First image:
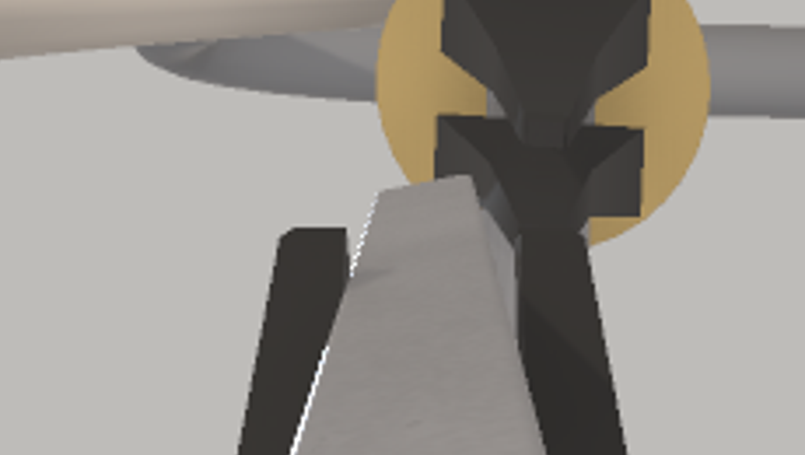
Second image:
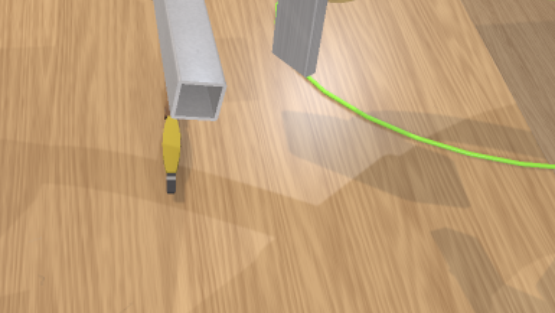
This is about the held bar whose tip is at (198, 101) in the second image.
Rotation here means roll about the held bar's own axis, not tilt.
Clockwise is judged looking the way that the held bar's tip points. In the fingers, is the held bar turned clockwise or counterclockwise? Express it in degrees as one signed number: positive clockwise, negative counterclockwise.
-11
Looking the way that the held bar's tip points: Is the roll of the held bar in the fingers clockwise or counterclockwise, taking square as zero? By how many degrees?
11° counterclockwise
